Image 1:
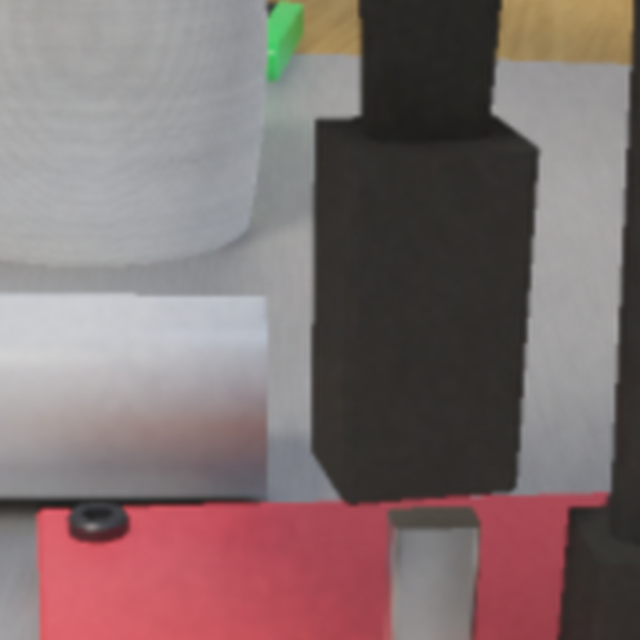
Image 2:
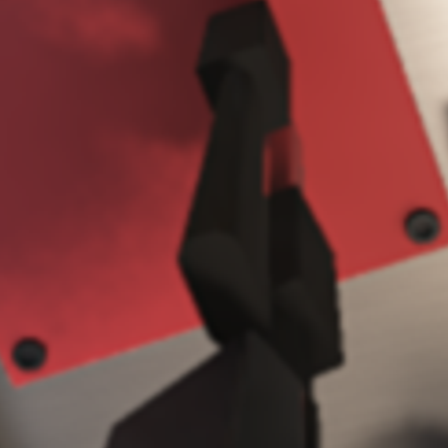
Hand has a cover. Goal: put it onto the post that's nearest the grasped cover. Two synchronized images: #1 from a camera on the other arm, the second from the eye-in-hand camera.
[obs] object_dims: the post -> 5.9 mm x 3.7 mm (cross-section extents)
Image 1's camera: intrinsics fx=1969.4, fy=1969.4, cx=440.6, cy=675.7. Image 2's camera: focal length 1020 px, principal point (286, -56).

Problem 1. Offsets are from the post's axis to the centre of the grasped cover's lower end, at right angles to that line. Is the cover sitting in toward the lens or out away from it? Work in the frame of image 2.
out
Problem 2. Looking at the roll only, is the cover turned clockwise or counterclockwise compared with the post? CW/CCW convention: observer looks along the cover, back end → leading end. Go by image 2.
counterclockwise
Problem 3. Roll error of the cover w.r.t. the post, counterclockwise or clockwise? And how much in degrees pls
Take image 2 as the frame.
counterclockwise, 7°
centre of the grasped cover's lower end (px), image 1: (412, 472)
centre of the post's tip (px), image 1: (434, 517)
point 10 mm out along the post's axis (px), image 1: (440, 375)
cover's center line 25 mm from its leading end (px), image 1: (427, 86)
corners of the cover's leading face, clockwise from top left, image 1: (307, 451), (475, 439), (520, 494), (343, 508)
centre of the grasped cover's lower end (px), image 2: (284, 233)
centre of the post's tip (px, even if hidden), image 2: (286, 210)
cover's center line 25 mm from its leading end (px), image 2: (283, 355)
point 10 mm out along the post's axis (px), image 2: (286, 250)
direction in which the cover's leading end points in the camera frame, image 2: [0.00, -0.24, 0.97]
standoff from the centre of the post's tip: 3.0 mm
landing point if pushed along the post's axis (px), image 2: (284, 222)
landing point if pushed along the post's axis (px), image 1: (410, 513)
